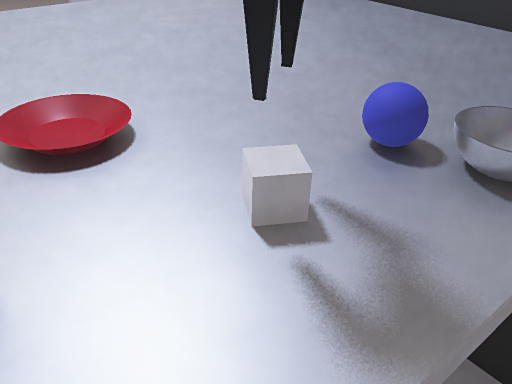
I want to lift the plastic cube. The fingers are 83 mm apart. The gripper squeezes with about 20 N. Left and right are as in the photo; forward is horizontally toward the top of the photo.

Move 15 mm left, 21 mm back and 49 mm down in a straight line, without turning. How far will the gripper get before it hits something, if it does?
All the way
